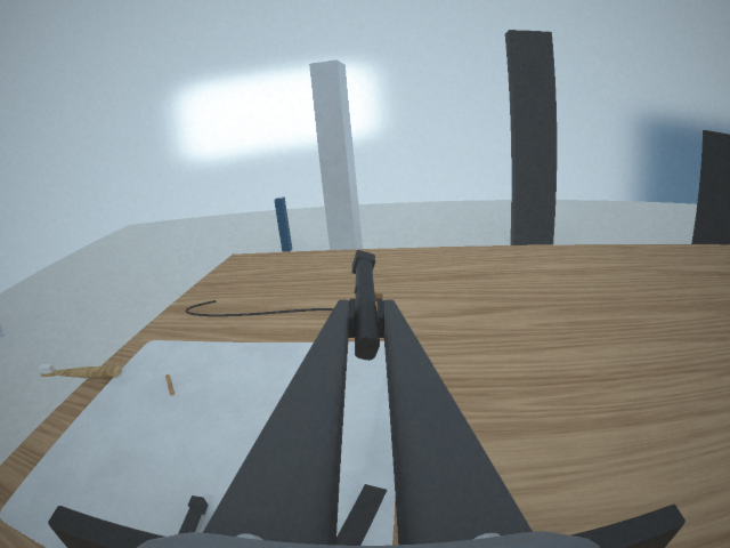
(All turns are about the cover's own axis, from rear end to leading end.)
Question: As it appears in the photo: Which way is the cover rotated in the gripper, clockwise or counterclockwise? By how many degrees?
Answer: 17.0 degrees clockwise
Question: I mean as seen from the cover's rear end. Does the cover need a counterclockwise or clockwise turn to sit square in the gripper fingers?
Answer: Counterclockwise
